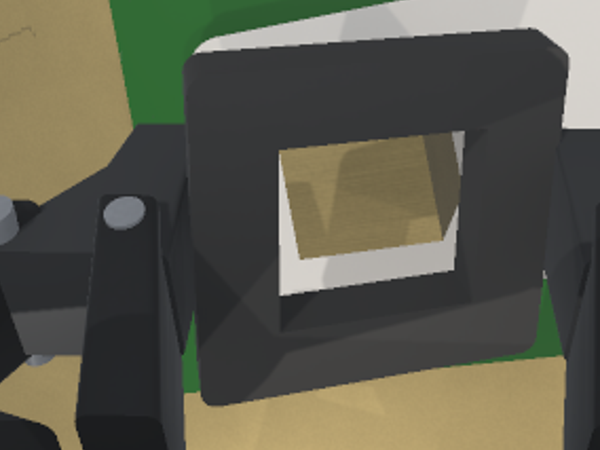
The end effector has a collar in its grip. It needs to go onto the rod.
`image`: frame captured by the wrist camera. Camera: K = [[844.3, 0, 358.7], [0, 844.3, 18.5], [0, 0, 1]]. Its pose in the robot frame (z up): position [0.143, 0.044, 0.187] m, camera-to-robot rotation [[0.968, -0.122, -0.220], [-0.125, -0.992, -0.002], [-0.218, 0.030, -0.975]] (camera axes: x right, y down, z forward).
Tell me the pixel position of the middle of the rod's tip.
(355,177)

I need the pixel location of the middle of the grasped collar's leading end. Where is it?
(367,201)

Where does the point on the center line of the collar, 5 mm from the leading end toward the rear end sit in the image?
(377,222)

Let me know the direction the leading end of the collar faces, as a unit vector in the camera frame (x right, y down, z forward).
[-0.26, -0.34, 0.91]

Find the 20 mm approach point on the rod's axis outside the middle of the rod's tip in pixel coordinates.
(325,205)

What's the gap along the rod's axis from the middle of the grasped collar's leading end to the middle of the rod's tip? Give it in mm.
29.2 mm

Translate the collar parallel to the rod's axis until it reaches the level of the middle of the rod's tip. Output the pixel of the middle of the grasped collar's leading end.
(403,159)

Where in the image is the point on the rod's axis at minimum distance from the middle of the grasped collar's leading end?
(308,222)

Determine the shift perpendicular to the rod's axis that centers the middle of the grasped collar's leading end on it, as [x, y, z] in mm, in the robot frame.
[-8.7, -2.3, 0.0]

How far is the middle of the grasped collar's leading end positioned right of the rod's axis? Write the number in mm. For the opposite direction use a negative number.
8.3

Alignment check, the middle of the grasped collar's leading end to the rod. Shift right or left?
Left

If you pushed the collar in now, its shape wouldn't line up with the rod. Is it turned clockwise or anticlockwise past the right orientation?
It's turned clockwise past it.

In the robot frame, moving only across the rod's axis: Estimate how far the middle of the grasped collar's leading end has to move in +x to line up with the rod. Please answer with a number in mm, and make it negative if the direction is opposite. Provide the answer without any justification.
-8.7

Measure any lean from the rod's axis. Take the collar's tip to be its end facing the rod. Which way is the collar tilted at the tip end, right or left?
Left

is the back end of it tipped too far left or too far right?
right

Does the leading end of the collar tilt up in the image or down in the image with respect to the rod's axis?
Up

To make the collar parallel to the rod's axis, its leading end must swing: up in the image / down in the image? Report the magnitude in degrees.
Down, 18°

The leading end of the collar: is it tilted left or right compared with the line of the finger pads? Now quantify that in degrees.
Left, 16°

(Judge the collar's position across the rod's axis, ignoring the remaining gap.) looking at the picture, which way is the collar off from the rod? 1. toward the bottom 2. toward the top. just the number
2

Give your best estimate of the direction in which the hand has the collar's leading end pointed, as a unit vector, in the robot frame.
[-0.41, 0.37, -0.84]
